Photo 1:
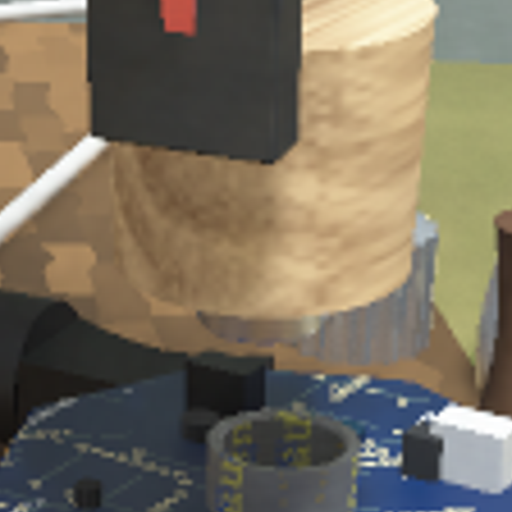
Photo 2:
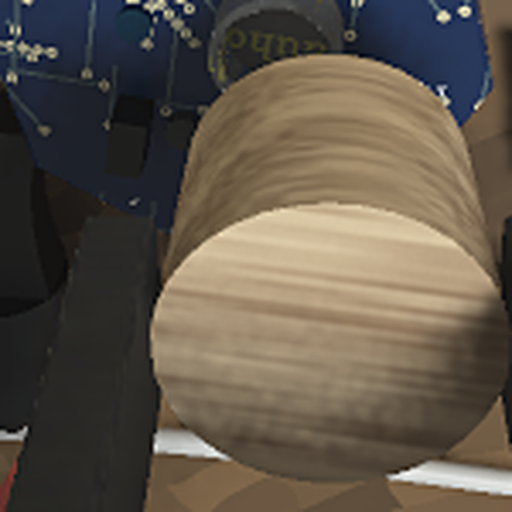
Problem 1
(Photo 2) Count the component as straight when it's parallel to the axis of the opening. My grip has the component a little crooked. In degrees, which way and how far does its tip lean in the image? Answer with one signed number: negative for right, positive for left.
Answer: 2°

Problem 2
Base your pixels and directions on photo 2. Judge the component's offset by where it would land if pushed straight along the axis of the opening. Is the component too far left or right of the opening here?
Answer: right

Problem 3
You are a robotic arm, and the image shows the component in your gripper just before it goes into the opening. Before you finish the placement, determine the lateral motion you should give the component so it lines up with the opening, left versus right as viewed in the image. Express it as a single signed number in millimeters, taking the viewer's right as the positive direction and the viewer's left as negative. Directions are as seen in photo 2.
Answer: -8.3 mm

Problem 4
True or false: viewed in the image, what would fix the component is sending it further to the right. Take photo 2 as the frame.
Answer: False
